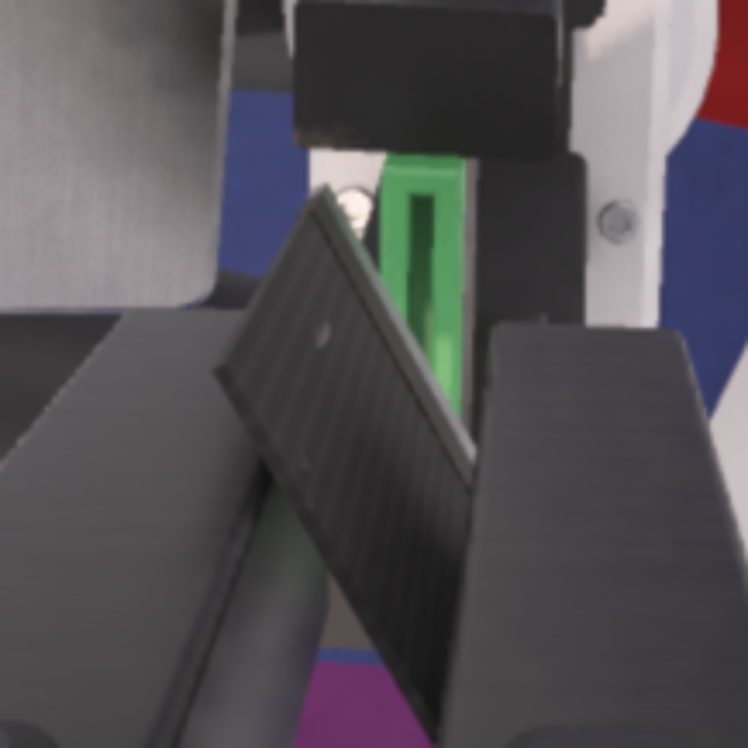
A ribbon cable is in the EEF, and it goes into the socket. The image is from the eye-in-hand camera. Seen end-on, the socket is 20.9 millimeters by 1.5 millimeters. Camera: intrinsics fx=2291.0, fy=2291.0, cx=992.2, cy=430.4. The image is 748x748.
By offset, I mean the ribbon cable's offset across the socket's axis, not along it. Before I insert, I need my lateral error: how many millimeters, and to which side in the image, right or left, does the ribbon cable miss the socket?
1.0 mm, left
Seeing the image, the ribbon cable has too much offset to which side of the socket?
The left
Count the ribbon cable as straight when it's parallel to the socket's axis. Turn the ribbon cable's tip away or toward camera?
toward
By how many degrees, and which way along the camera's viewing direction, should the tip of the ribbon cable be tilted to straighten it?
3.2° toward the camera
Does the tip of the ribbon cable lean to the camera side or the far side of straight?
It leans to the far side, by 3.2°.
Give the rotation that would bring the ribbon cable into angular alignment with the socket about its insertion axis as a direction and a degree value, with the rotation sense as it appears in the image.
clockwise 29.0 deg
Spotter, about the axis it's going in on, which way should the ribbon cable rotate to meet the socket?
Clockwise
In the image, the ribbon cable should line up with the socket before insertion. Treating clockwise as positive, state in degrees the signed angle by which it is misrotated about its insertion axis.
-29.0°
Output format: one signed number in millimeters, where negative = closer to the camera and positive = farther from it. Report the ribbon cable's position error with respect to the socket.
-3.5
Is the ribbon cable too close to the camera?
Yes.
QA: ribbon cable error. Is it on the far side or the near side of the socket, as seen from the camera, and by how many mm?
Near side, 3.5 mm
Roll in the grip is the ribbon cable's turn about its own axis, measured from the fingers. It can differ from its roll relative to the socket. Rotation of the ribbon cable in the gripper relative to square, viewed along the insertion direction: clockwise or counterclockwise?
Counterclockwise
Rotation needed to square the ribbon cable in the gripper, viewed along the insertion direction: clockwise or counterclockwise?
Clockwise
